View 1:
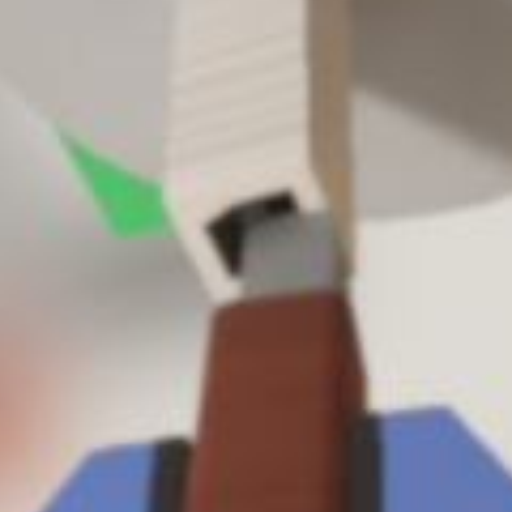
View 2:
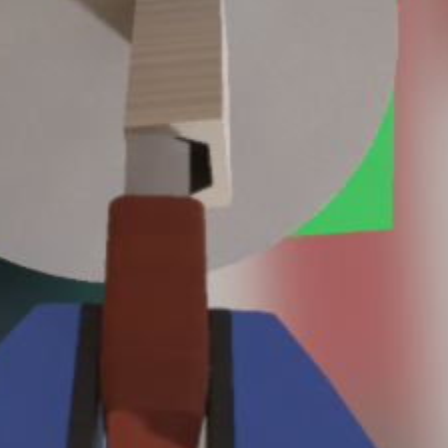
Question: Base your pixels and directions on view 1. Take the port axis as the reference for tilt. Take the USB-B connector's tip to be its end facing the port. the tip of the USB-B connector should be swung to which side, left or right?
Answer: left
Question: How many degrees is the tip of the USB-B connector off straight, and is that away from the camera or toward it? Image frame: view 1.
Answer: 6°, away from the camera
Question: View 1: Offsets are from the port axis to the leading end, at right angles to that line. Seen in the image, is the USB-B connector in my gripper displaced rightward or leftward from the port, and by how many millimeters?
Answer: Rightward, 3 mm
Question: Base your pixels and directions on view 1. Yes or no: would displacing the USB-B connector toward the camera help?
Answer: Yes
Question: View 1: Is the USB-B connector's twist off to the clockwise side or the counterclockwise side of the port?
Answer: clockwise
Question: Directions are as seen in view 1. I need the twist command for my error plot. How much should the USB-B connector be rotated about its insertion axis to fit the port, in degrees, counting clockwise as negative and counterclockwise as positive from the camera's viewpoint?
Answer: 9°
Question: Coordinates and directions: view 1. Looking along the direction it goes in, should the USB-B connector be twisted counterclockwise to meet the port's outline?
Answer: Yes.
